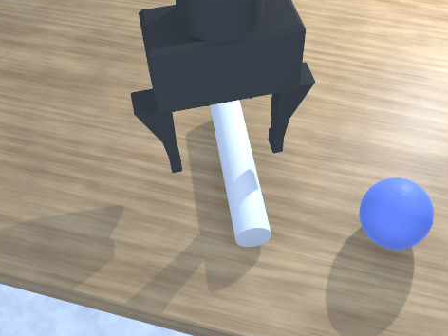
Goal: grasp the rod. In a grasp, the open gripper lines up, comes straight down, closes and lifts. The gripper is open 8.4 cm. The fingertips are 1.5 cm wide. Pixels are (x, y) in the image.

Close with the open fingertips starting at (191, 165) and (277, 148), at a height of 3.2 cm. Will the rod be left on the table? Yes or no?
Yes
